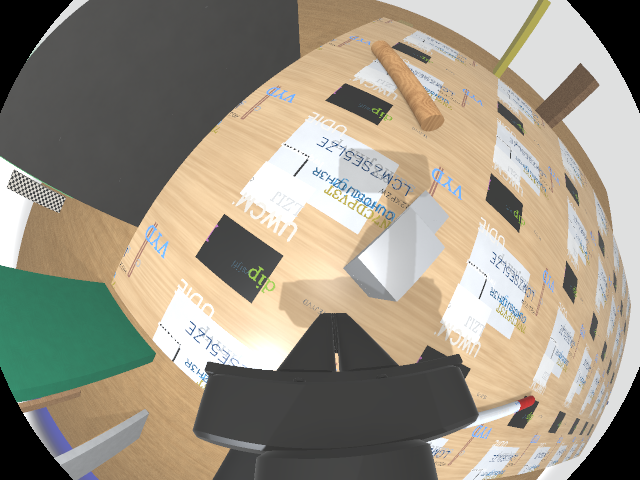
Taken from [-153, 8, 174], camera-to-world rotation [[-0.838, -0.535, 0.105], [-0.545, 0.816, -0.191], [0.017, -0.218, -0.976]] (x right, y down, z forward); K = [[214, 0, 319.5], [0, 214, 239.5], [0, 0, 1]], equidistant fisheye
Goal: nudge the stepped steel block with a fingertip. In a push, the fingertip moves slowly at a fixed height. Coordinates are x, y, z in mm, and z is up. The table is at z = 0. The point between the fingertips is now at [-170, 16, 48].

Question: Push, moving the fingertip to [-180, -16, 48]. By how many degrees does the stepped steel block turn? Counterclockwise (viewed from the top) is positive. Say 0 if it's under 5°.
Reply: 0
